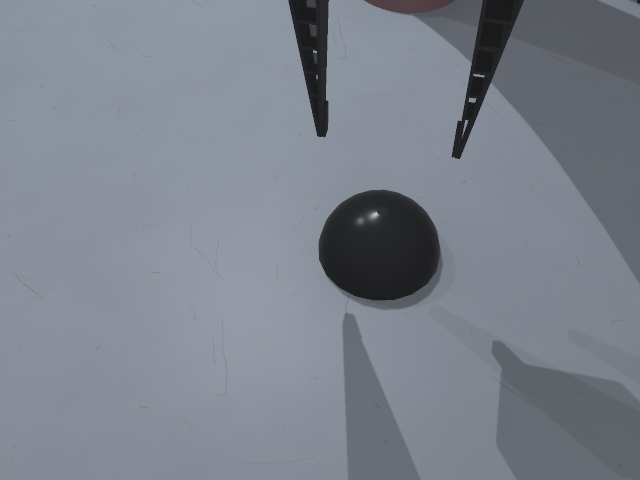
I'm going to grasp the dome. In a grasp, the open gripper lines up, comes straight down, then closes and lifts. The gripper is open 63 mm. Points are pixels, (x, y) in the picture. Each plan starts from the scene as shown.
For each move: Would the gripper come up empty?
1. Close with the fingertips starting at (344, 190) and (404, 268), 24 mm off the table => Yes.
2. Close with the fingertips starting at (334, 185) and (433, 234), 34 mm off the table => Yes.
